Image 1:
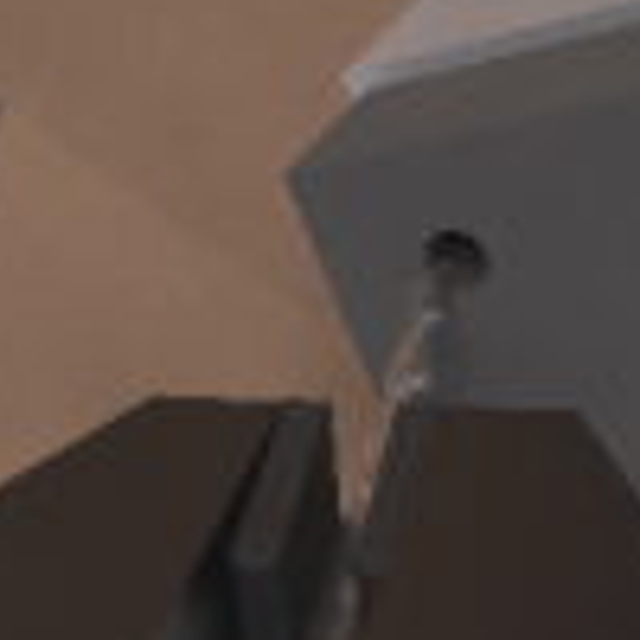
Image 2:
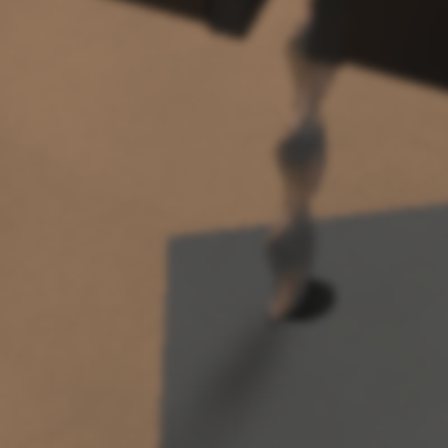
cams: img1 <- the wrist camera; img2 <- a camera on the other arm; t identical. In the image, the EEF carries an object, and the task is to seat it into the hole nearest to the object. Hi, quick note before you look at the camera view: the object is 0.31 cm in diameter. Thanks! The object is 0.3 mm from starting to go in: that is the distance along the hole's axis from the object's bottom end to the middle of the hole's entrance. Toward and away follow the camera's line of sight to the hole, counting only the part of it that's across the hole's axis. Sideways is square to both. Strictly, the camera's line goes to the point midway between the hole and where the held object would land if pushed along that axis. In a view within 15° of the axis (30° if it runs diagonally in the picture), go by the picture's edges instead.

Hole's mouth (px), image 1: (456, 260)
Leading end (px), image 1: (441, 282)
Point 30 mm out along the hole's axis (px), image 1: (244, 533)
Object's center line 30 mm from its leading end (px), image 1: (364, 562)
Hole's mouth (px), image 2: (304, 300)
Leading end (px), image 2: (282, 310)
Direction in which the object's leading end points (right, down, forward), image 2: [-0.17, 0.74, 0.65]
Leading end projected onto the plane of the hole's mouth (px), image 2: (283, 314)
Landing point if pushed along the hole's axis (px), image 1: (443, 280)
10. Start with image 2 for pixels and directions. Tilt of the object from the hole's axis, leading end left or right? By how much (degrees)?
Left, 12°
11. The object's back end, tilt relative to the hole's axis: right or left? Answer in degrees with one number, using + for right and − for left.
+12
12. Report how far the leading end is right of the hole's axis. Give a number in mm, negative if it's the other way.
-1.4
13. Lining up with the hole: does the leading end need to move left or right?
Right
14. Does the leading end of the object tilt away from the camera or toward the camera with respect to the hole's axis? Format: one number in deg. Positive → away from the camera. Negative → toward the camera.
+5
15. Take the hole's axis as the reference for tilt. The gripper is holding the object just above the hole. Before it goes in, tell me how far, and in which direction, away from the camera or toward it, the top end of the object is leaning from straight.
5 degrees, toward the camera
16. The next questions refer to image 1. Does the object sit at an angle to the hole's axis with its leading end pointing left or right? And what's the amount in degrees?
Left, 10°
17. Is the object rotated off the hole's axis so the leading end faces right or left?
Left
